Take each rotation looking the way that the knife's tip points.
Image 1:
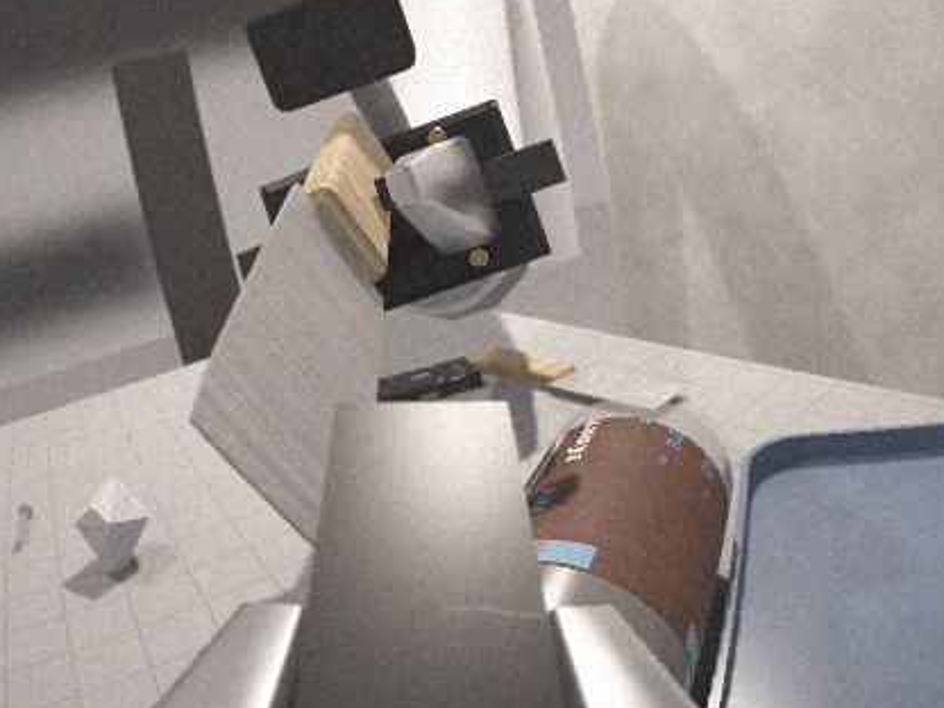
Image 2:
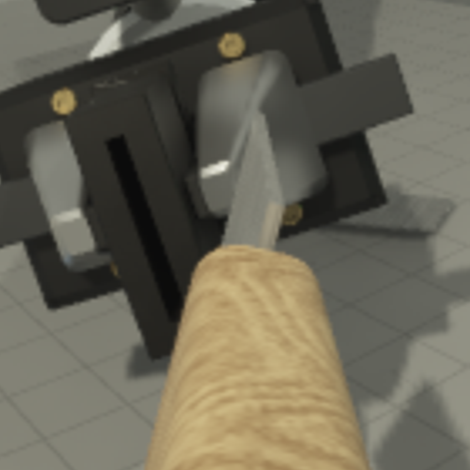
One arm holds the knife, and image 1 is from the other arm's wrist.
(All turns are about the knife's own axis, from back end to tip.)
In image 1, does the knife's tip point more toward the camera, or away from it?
toward
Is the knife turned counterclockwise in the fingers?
no
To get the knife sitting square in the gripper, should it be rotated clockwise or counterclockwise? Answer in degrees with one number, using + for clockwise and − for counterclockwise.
-11.8
